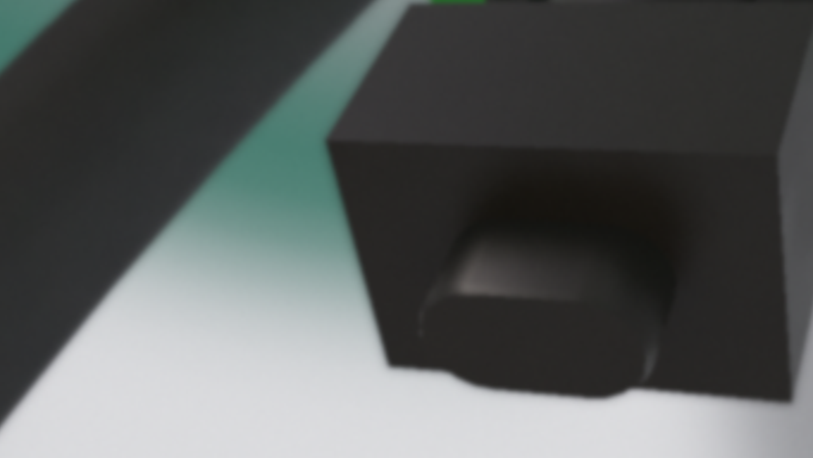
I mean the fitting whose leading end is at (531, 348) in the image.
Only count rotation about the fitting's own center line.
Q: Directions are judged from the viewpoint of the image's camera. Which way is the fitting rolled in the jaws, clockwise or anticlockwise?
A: clockwise

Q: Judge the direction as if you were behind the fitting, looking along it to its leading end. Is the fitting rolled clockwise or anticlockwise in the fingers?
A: anticlockwise

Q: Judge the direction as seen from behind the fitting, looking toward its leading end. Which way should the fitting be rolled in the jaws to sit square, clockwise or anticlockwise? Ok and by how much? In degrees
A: 9 deg clockwise
